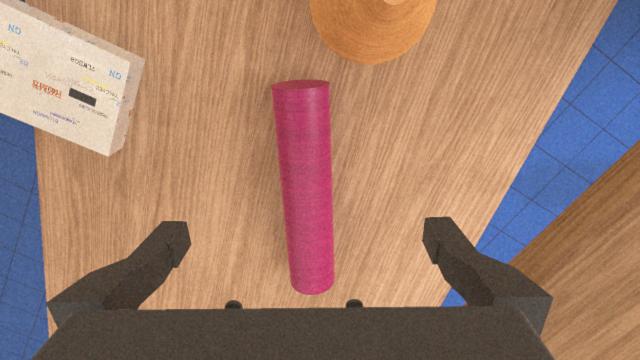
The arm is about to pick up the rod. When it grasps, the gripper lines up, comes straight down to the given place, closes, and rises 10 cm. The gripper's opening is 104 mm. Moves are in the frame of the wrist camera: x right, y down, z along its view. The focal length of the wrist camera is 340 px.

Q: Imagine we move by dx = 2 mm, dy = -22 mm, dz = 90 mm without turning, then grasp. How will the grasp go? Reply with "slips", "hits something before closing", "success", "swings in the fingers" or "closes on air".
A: success

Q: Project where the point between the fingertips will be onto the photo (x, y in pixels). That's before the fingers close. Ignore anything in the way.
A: (313, 180)

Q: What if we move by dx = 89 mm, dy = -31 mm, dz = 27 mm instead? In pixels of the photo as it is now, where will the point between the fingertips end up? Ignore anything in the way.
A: (478, 164)

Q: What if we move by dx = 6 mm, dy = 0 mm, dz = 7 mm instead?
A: (318, 228)
